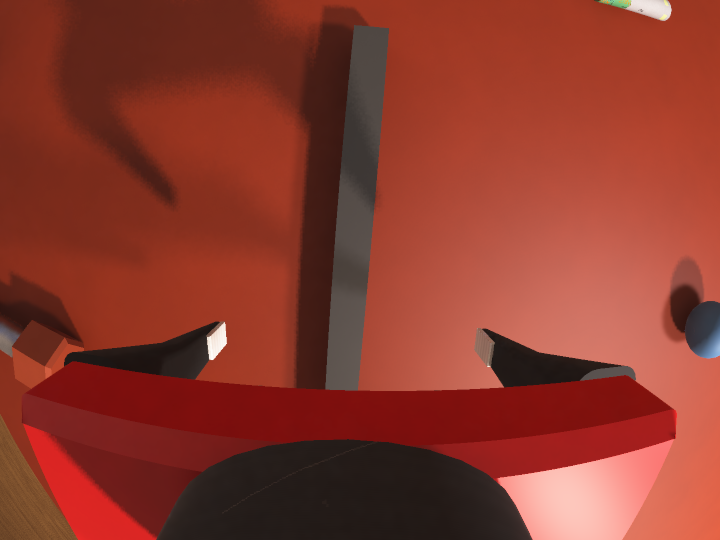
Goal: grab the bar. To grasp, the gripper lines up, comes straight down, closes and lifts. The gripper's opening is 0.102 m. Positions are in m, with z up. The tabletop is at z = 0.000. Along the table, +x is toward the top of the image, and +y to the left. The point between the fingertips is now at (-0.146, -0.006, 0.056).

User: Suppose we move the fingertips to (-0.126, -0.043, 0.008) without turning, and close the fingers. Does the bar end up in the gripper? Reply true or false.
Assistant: true

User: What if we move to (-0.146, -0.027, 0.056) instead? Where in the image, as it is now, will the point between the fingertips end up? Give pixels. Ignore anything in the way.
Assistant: (405, 337)

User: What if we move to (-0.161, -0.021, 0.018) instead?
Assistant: (382, 339)

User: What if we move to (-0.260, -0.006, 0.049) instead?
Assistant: (353, 519)

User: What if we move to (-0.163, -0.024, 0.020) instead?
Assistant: (386, 344)

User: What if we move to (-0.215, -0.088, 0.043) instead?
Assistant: (507, 444)

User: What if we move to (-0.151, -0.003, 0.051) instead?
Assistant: (343, 345)

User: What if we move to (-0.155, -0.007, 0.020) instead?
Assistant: (352, 330)

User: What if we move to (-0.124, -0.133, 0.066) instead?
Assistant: (638, 286)
